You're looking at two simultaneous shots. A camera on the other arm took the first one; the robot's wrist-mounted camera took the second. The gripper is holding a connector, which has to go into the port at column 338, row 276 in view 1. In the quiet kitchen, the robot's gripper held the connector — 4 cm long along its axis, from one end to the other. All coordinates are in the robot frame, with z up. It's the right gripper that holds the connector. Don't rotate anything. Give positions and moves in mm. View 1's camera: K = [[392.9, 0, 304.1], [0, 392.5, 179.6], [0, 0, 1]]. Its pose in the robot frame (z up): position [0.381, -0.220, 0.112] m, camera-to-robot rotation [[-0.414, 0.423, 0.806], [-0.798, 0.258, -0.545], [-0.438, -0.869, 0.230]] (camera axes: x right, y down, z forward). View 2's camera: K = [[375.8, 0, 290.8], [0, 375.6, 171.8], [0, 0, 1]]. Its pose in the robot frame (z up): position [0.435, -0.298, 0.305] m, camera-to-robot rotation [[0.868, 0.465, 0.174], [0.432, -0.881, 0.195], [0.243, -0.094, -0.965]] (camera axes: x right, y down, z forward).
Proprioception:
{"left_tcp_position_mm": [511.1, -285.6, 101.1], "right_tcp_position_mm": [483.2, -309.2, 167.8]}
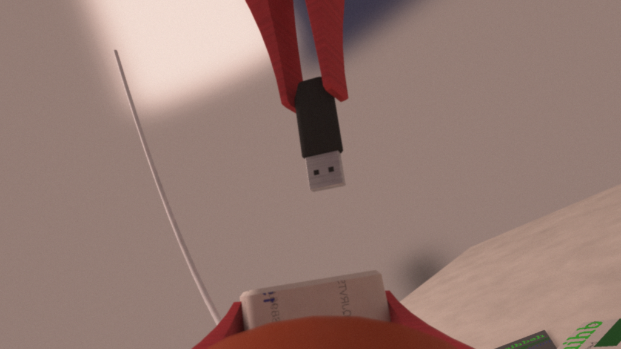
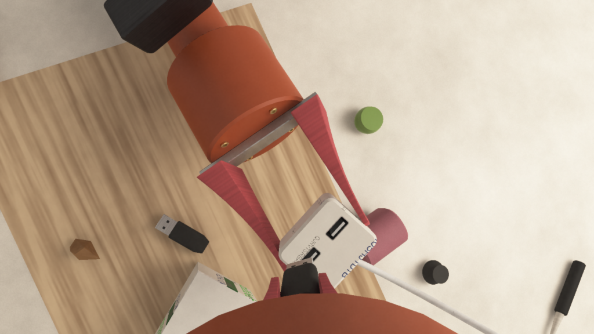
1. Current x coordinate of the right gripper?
483.2
